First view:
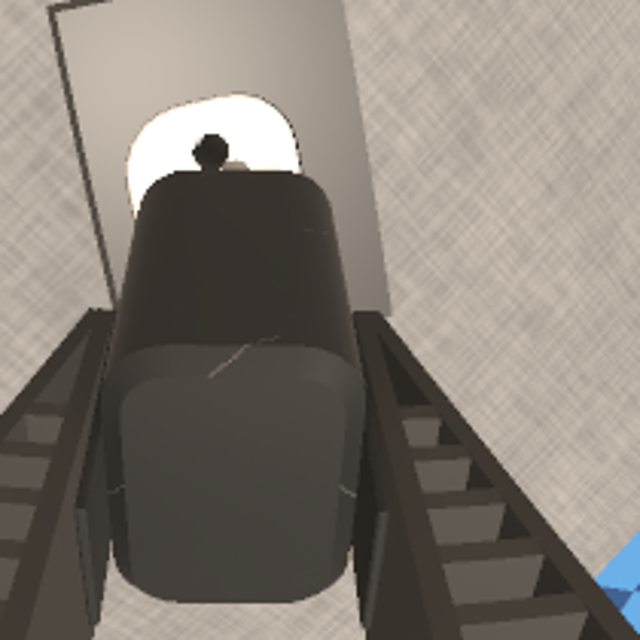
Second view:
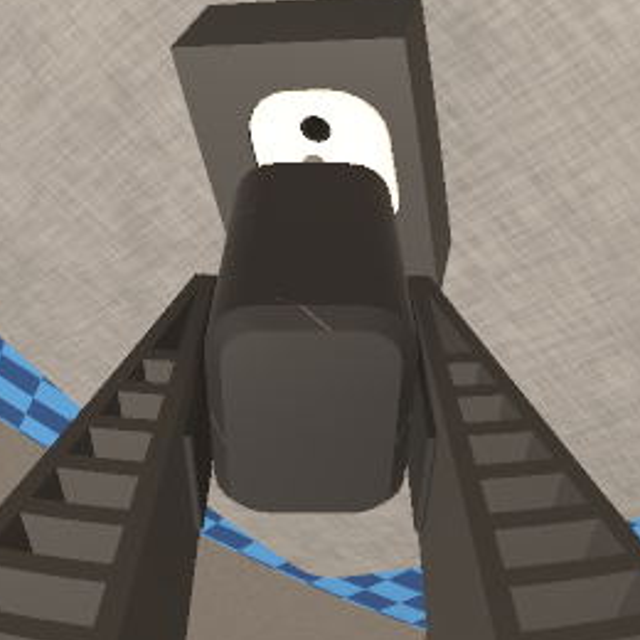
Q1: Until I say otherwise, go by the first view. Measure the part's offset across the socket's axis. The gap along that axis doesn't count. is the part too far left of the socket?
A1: yes
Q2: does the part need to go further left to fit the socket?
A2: no
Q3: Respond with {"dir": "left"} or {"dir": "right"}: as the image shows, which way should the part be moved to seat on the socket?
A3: {"dir": "right"}
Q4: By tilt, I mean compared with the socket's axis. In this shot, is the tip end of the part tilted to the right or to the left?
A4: It's tilted to the right.
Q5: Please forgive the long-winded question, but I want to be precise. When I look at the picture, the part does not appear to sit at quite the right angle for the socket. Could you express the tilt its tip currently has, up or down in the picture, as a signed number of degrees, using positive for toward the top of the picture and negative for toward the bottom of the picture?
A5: +12°
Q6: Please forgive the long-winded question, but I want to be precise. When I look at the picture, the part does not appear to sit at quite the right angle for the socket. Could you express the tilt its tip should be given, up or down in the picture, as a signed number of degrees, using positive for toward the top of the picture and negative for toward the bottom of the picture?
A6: -12°
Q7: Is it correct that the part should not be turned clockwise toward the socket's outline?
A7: Yes
